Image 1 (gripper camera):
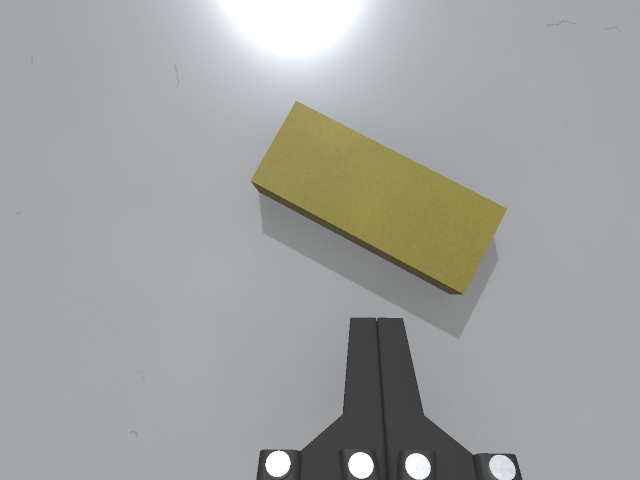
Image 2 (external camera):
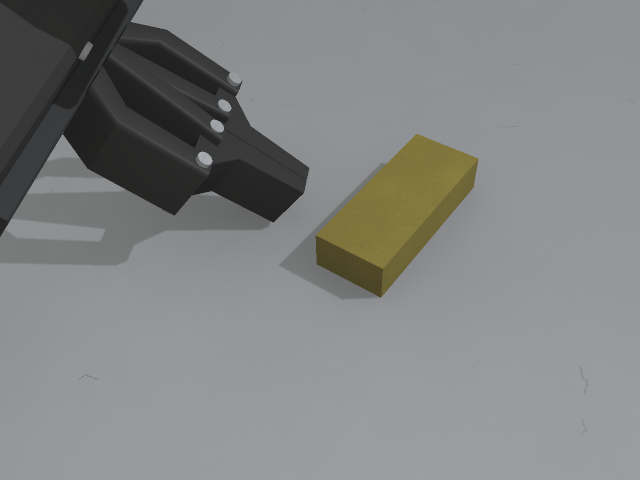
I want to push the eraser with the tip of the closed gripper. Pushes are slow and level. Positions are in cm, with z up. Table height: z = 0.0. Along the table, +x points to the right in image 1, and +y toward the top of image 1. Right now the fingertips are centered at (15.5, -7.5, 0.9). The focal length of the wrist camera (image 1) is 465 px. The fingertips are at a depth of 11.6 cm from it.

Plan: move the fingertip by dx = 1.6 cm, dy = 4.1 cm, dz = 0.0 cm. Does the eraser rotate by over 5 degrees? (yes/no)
yes

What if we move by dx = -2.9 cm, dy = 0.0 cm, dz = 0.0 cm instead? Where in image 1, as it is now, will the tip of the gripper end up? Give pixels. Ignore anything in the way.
(258, 338)

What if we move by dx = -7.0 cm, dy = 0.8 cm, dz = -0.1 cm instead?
(102, 307)
